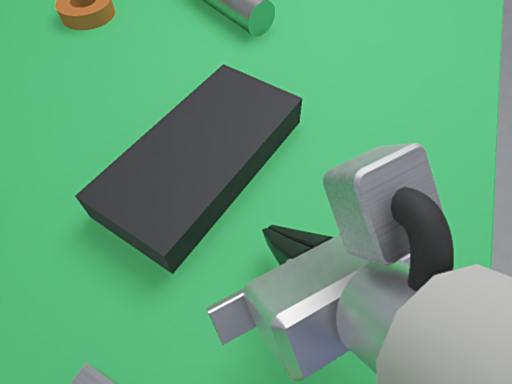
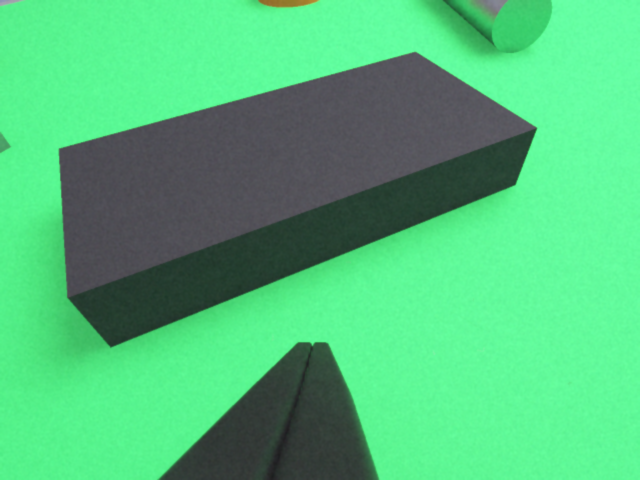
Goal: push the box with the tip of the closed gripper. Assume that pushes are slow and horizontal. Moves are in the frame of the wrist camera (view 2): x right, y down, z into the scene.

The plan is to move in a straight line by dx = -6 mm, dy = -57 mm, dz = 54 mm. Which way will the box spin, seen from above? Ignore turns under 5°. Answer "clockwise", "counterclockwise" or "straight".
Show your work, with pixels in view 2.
The push goes from (313, 363) to (300, 191).
In view 2, it goes mostly up.
The center of mass is at (296, 167).
The push's line passes through the center of mass.
Pushing up, through the center of mass, slides it with almost no turn.
Answer: straight

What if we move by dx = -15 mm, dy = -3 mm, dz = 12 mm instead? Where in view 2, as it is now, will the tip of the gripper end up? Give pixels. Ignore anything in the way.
(269, 342)

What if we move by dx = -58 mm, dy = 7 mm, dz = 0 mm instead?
(117, 387)

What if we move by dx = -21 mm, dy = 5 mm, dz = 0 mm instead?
(242, 380)

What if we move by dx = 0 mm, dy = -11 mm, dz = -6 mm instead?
(312, 330)

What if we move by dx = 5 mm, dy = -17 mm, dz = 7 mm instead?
(328, 303)
